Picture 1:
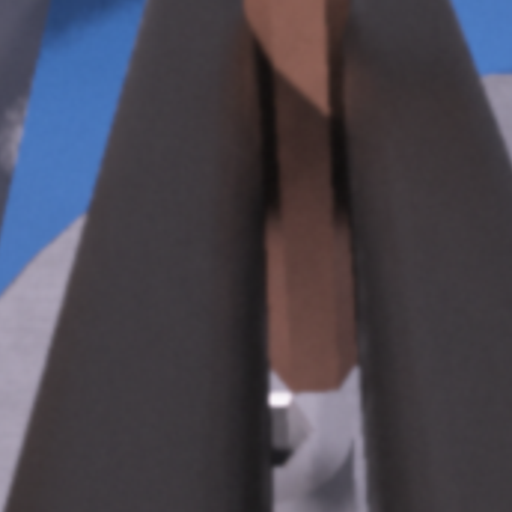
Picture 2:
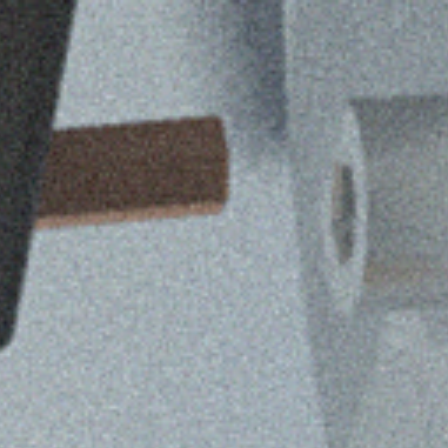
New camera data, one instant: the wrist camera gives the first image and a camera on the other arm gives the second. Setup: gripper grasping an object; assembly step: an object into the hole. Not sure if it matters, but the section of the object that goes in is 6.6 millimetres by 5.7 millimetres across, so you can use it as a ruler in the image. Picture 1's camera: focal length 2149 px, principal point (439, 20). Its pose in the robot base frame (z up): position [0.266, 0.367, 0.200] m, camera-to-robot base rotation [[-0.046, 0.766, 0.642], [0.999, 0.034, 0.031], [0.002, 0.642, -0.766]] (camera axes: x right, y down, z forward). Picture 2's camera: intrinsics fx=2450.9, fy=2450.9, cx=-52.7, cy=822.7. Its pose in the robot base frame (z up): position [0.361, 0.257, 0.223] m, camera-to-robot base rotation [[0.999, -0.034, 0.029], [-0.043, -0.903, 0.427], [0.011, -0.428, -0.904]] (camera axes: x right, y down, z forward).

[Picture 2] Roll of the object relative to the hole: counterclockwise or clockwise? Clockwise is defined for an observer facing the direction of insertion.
Counterclockwise
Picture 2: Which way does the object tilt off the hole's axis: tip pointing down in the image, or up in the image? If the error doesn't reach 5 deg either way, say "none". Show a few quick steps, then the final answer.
Tip at (223, 164)
10 mm back along its center line: (71, 177)
If it were straight, that would be at (72, 173)
The difference has a component of 3.9 px down in the image
At about 15.81 px/mm, that's 3.9 / 15.81 = 0.2 mm
Its back end leans asin(0.2 / 10) = 1° that way, so its tip points up in the image
So: none
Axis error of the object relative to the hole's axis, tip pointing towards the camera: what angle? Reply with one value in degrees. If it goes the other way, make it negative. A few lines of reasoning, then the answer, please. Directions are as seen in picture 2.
If it were straight, the object would be seen about 80° from end-on
It's seen about 82° from end-on
Its back end leans 82 - 80 = 2° away from the camera, so its tip points towards the camera
So: 2
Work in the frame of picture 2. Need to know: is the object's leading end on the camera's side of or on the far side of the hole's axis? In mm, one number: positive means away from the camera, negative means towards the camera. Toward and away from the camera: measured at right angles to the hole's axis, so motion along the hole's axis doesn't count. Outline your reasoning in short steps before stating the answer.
Picture 2: tip at (223, 164), hole at (343, 208)
Picture 1: tip at (314, 367), hole at (261, 431)
Let g be the gap along the axis, d the offset away from picture 2's camera, and s the offset downward in picture 2
s ≈ -3.2 mm
In picture 2 it looks 7.6 mm out along the axis: 0.98 g + 0.22 d = 7.6
In picture 1 it looks 4.1 mm across the axis (right is positive): 0.72 d - 0.69 s = 4.1
Solving: g = 7.2 mm, d = 2.6 mm
So: 2.6
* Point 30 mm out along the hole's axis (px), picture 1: (238, 136)
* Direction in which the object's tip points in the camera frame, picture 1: [0.00, 0.79, 0.61]
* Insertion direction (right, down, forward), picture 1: [0.00, 0.77, 0.64]
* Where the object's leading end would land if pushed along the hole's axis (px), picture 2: (333, 157)
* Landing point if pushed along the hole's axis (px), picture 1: (317, 431)
